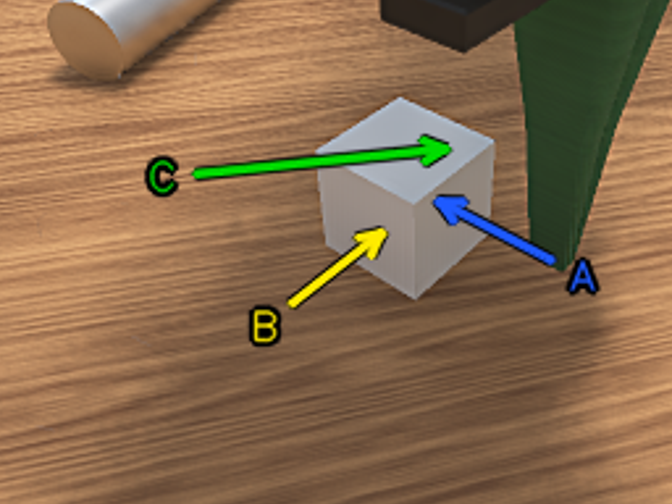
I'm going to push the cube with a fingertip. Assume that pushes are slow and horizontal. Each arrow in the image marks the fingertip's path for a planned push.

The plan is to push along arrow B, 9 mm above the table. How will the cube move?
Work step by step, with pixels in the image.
The push goes from (292, 303) to (381, 233).
In the image, it goes mostly right.
The center of mass is at (407, 194). Projected to the push's height, it's at (407, 211).
The push's line passes through the center of mass.
Pushing right, through the center of mass, slides it with almost no turn.
Answer: It slides along with almost no turn.
